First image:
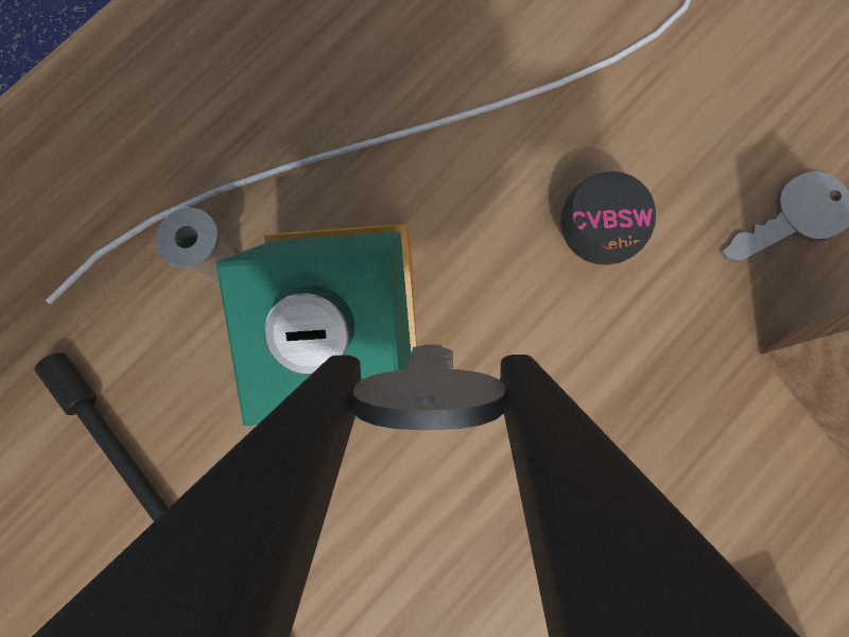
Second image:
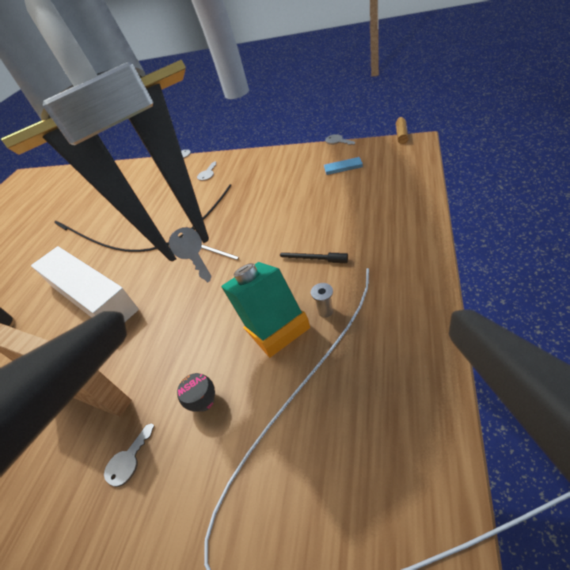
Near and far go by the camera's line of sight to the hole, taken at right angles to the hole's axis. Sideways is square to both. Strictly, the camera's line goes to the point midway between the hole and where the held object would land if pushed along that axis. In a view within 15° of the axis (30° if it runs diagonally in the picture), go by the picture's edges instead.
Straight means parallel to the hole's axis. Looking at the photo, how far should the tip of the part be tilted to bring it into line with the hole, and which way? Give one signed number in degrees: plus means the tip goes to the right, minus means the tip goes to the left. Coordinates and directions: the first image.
-3°
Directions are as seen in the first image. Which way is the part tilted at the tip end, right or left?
Right
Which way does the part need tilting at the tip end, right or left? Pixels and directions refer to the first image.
Left
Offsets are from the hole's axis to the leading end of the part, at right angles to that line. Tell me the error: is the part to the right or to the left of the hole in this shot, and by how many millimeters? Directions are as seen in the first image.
To the right, 26.8 millimeters
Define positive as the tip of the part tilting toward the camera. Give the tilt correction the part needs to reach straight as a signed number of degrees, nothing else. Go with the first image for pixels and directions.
5
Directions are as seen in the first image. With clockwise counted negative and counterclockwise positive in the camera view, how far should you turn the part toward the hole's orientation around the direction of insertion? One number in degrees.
+4°
